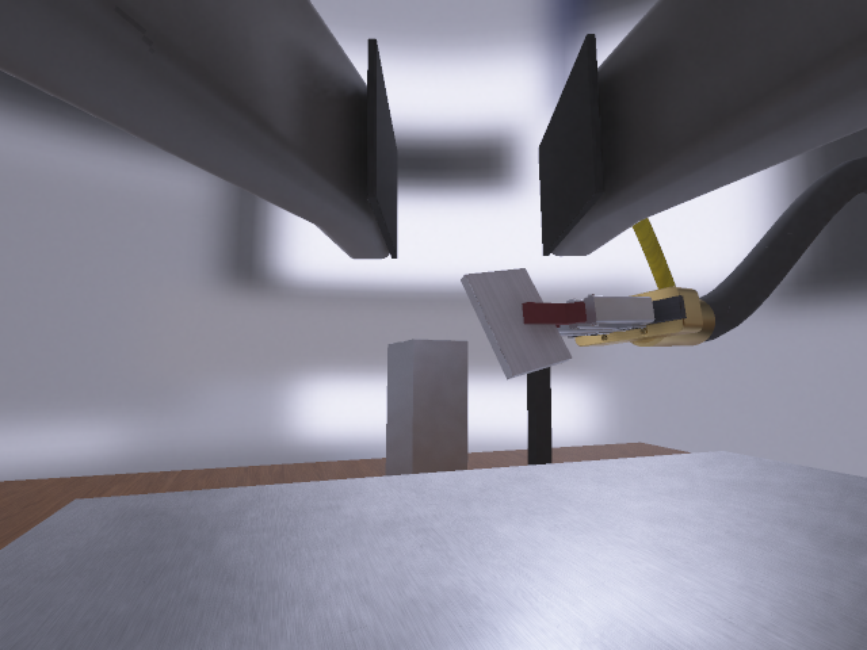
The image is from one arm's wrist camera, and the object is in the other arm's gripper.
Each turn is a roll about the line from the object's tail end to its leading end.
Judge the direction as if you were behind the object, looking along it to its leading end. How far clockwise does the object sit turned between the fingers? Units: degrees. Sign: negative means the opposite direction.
+18

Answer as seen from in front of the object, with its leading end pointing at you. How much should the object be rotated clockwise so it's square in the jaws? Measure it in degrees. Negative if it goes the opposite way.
+18

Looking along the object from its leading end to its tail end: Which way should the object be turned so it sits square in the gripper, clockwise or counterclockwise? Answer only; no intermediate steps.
Clockwise

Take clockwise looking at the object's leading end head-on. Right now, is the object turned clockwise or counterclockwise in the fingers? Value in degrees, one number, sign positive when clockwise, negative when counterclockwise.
-18
